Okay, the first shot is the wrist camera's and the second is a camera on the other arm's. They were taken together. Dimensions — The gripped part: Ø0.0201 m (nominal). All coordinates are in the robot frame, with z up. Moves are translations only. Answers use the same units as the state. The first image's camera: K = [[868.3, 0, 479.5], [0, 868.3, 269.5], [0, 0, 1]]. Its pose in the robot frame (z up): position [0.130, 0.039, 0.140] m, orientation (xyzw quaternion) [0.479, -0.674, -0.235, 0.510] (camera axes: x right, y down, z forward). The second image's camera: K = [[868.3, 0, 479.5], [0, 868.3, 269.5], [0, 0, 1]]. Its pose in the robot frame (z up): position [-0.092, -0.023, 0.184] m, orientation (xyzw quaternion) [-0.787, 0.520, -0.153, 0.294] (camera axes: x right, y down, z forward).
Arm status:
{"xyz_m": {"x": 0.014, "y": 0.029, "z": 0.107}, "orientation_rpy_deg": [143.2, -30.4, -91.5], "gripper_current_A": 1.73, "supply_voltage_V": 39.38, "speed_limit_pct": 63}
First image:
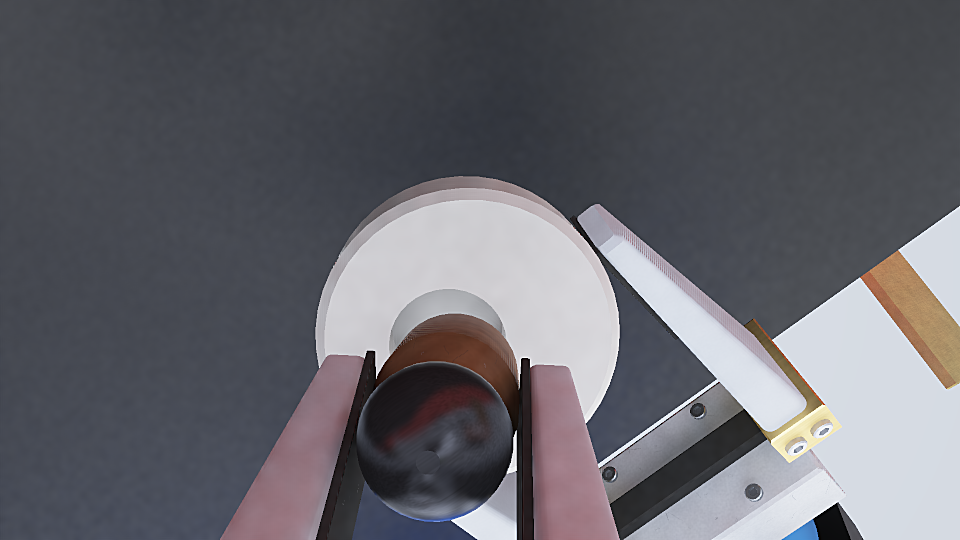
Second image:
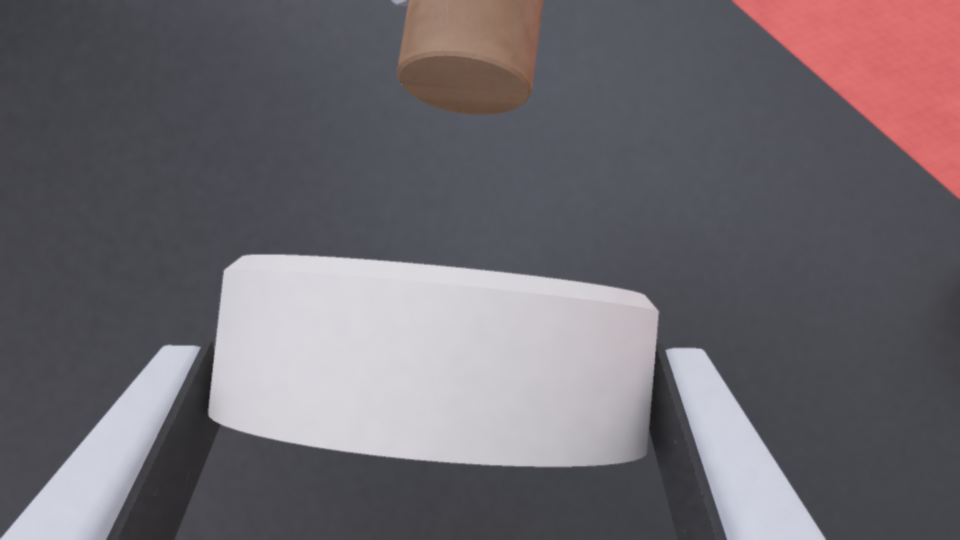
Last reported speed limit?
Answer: 63%

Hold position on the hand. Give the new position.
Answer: {"x": 0.014, "y": 0.029, "z": 0.107}

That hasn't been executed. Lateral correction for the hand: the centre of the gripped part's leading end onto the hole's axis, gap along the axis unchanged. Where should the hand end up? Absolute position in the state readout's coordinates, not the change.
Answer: {"x": 0.011, "y": 0.031, "z": 0.110}
